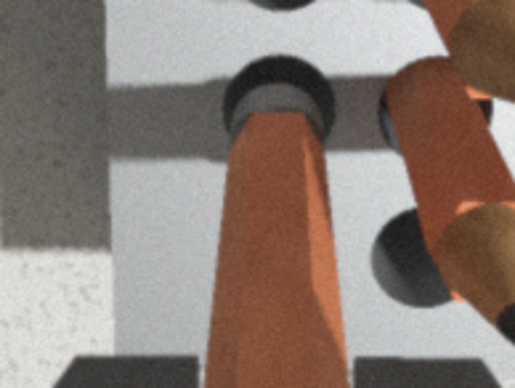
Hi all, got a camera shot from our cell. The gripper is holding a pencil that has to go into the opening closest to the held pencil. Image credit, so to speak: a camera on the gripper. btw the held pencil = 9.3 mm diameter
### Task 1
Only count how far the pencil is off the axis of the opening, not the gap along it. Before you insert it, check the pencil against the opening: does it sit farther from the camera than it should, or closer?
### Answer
Farther
